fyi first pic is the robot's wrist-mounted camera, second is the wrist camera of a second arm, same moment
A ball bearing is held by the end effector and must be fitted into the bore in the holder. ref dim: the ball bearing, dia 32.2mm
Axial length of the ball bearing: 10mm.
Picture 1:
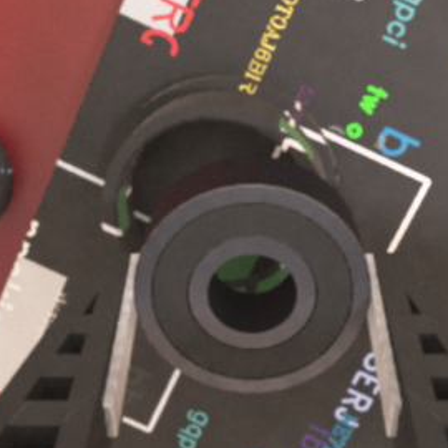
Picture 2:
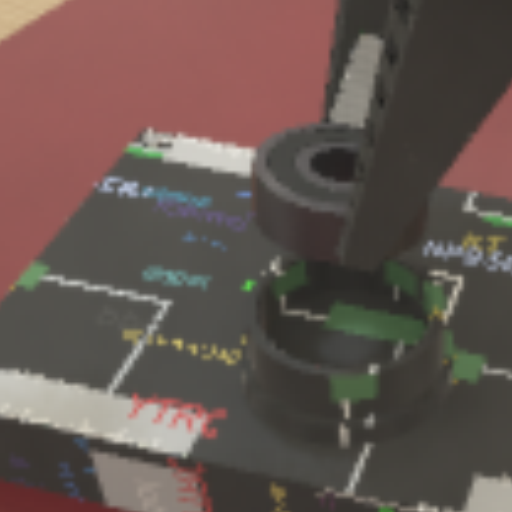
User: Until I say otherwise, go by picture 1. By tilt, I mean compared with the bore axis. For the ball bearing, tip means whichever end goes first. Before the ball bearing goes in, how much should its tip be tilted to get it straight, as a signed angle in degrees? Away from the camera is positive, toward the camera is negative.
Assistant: +4°
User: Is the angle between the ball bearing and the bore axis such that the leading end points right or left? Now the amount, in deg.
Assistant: 6° left
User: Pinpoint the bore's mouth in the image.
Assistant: (212, 215)
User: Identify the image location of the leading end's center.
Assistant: (252, 256)
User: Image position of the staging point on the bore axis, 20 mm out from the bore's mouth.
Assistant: (194, 265)
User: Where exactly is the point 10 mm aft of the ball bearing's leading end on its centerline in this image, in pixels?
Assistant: (252, 293)
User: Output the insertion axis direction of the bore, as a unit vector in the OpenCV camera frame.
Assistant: [0.09, -0.20, 0.98]
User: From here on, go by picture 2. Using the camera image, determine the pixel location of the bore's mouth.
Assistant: (345, 305)
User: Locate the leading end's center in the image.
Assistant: (340, 214)
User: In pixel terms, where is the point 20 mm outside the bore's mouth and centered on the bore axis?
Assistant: (342, 220)
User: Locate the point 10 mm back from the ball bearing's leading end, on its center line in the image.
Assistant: (343, 166)
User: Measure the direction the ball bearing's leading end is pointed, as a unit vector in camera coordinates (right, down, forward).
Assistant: [-0.14, 0.74, 0.65]
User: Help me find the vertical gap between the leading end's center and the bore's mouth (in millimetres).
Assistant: 15.4
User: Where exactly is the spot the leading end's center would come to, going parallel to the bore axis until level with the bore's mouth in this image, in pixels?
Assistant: (343, 278)
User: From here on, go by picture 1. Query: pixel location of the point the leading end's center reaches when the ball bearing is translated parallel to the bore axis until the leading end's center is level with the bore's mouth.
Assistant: (260, 219)
